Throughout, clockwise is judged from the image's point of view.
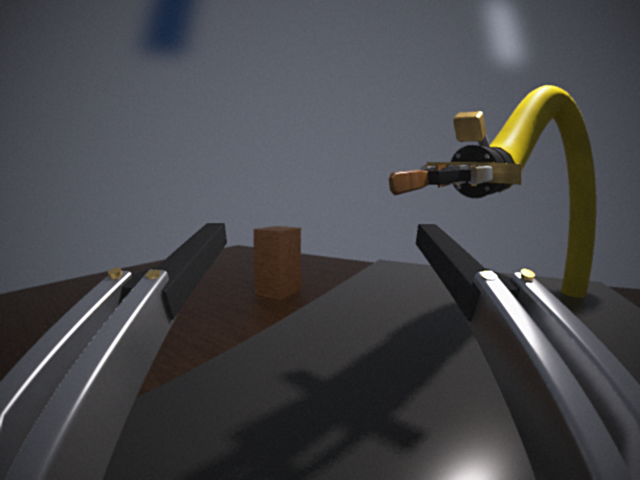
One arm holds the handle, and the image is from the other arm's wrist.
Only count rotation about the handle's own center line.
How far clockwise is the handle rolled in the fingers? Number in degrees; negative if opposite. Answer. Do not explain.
-5.2
